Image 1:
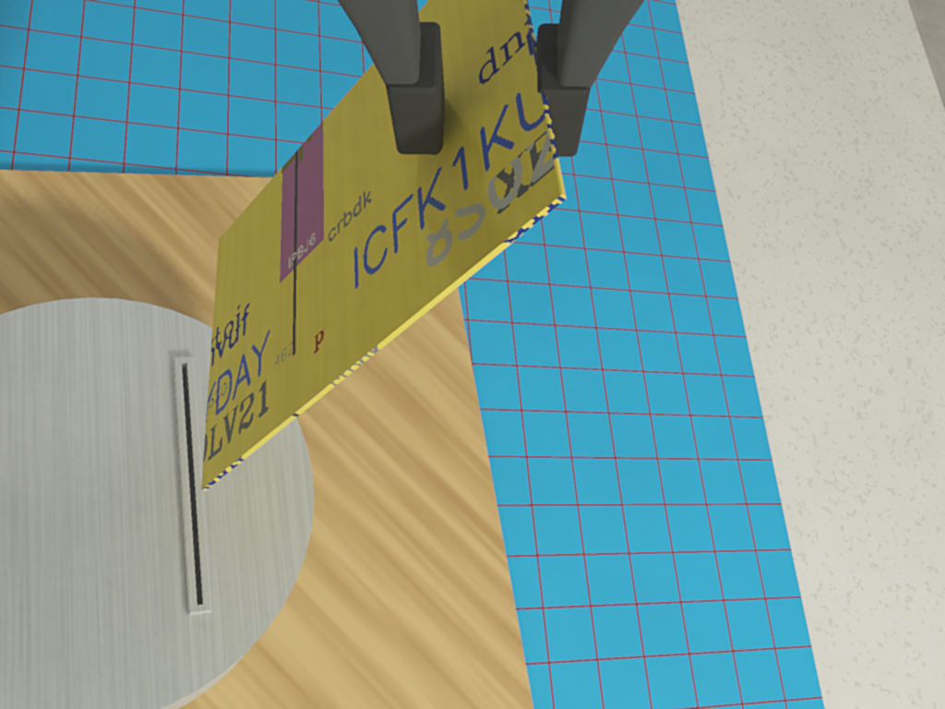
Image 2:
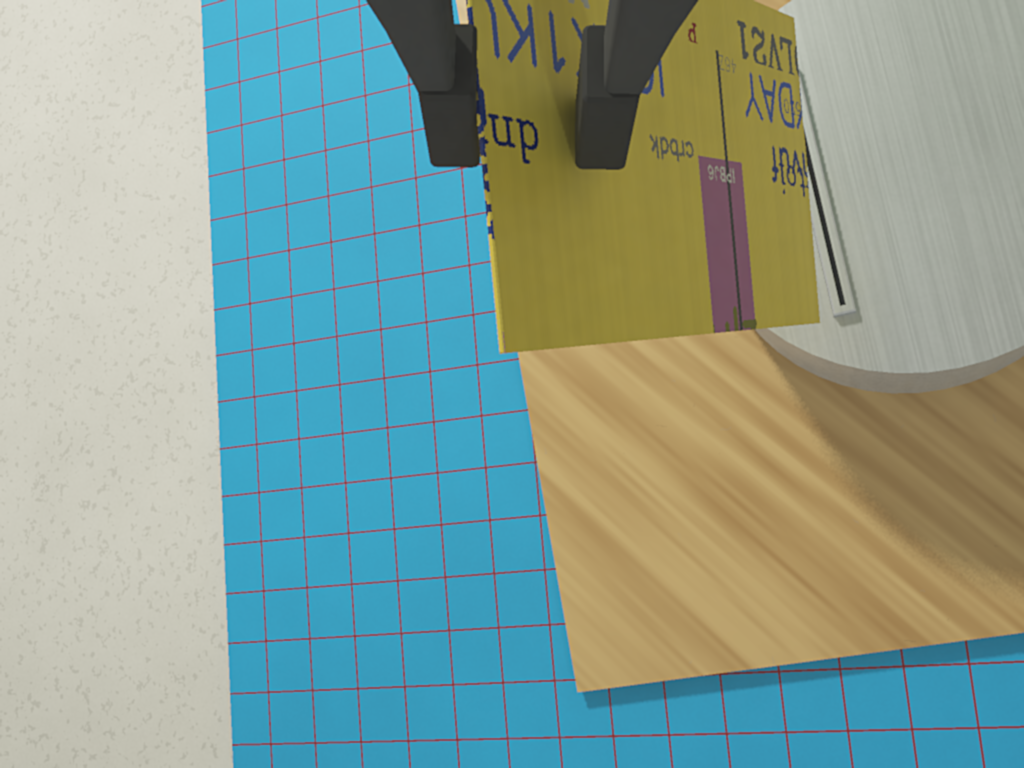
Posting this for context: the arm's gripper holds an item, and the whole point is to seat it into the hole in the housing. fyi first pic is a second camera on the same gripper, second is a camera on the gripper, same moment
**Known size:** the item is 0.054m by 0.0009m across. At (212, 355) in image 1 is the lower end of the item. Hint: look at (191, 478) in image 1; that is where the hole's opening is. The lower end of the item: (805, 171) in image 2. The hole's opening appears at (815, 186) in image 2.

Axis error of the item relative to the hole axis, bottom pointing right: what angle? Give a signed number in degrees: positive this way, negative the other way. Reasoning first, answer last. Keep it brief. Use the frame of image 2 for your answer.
Bottom at (805, 171)
50 mm back along its center line: (651, 146)
If it were straight, that would be at (785, 52)
The difference has a component of 148.9 px left
At about 7.56 px/mm, that's 148.9 / 7.56 = 19.7 mm
Its back end leans asin(19.7 / 50) = 23° that way, so its bottom points right
Answer: 23
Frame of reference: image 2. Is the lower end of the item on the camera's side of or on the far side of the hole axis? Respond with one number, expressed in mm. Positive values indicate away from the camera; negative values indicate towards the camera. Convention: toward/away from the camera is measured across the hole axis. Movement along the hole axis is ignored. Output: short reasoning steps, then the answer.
Image 2: bottom at (805, 171), hole at (815, 186)
Image 1: bottom at (212, 355), hole at (191, 478)
Let g be the gap along the axis, d the offset away from image 2's camera, and s the offset to the right in image 2
s ≈ -1.3 mm
In image 2 it looks 2.9 mm out along the axis: 0.3 g + 0.95 d + 0.01 s = 2.9
In image 1 it looks 22.4 mm out along the axis: 0.27 g - 0.95 d - 0.16 s = 22.4
Solving: g = 44.0 mm, d = -10.8 mm
Answer: -10.8
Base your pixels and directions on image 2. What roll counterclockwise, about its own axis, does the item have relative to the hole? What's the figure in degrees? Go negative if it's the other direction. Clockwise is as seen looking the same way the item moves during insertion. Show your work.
Across its bottom, its midline runs from (793, 26) to (817, 315)
Matched to the hole, that would run from (770, 35) to (841, 311)
So it's rolled about 10° clockwise
Answer: -10
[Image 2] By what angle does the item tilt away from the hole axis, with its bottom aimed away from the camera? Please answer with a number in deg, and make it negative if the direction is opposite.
8
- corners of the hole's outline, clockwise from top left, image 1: (181, 367), (187, 367), (202, 599), (196, 600)
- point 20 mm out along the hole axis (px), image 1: (196, 450)
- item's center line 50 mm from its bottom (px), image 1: (370, 199)
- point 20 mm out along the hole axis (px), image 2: (810, 157)
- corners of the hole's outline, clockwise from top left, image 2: (786, 78), (792, 76), (844, 299), (838, 301)
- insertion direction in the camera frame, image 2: [0.32, 0.11, 0.94]
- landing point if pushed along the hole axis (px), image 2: (816, 234)
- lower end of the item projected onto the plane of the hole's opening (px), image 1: (198, 431)
